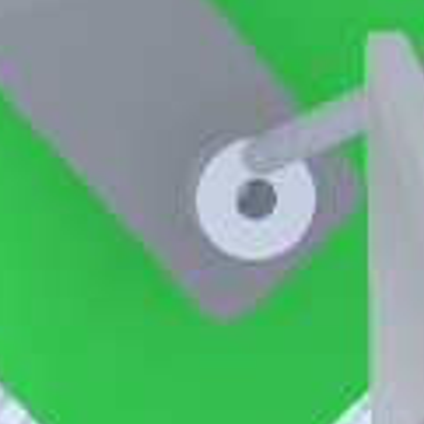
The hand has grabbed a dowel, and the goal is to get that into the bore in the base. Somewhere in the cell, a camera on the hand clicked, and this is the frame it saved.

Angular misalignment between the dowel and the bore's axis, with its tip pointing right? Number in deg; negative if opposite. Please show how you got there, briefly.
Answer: Tip at [257, 158]
30 mm back along its center line: [351, 113]
If it were straight, that would be at [305, 179]
The difference has a component of 49.8 px right
At about 6.63 px/mm, that's 49.8 / 6.63 = 7.5 mm
Its back end leans asin(7.5 / 30) = 14° that way, so its tip points left
So: -14
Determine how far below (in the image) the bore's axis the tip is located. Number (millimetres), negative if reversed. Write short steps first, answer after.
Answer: Tip at [257, 158], bore at [256, 199]
Gap along the axis ≈ 6.1 mm
Pushed straight in, it lands at [249, 154]
Its miss has a component of 44.5 px up in the image
Scale that way ≈ 5.83 px/mm
Offset = 44.5 / 5.83 = 7.6 mm
So: -7.6
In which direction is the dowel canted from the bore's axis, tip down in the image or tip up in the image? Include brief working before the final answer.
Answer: Tip at [257, 158]
30 mm back along its center line: [351, 113]
If it were straight, that would be at [305, 179]
The difference has a component of 63.2 px up in the image
At about 6.85 px/mm, that's 63.2 / 6.85 = 9.2 mm
Its back end leans asin(9.2 / 30) = 18° that way, so its tip points down in the image
So: Down
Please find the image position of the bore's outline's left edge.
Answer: [235, 199]
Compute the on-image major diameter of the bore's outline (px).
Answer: 42 px
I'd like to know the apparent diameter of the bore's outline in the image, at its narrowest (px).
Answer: 40 px
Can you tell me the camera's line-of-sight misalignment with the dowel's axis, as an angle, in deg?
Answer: 30 degrees
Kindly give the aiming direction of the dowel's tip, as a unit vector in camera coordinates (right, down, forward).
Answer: [-0.42, 0.22, 0.88]
